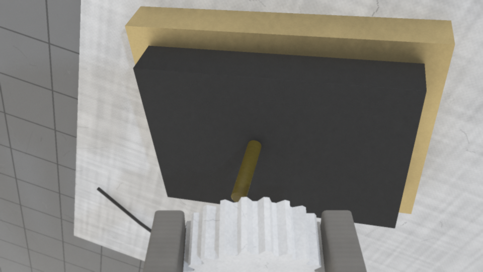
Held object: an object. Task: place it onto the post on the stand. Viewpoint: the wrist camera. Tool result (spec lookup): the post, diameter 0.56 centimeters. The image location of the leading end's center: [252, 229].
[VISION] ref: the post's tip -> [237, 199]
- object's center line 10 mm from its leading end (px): [253, 258]
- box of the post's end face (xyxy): [232, 195, 243, 203]
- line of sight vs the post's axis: 52°
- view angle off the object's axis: 65°
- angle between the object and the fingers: 19°
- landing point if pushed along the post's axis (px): [263, 190]

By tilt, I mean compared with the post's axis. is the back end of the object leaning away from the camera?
yes

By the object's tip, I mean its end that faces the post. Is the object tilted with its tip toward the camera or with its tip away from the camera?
It's tilted 9° with its tip toward the camera.

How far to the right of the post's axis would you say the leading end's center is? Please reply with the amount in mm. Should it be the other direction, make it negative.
8

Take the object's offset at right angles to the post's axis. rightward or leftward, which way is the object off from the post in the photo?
rightward

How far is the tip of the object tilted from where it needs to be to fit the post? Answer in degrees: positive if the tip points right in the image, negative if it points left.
-15°

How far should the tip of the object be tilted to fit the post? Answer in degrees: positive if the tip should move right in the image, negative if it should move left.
+15°

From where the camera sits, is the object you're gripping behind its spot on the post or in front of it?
In front

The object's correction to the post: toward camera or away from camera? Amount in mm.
Away from camera, 9 mm.
